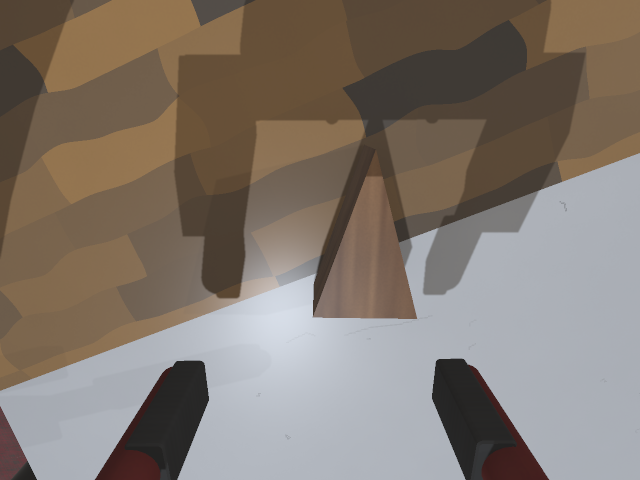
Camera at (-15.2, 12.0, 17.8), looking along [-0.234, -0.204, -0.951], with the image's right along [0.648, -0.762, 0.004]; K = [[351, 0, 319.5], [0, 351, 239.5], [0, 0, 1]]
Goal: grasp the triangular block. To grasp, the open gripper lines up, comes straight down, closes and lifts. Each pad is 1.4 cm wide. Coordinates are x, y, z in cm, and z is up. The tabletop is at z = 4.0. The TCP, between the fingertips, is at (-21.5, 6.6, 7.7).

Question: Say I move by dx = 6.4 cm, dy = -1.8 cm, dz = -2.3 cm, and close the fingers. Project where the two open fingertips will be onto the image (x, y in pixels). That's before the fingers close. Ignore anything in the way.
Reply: (364, 256) and (572, 255)

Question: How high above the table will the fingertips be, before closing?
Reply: 1.5 cm

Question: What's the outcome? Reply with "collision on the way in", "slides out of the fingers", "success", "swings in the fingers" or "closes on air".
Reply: collision on the way in
